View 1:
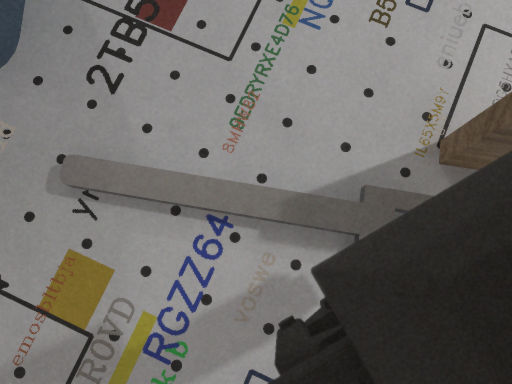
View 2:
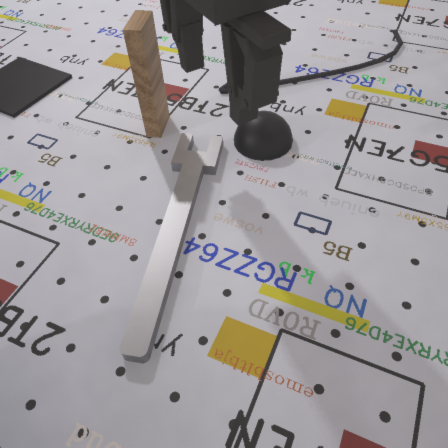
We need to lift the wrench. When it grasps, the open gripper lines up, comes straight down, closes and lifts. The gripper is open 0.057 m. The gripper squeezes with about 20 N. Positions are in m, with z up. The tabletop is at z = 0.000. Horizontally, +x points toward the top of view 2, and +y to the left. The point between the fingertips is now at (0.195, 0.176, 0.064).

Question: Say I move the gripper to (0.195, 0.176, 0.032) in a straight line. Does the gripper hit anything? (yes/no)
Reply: no
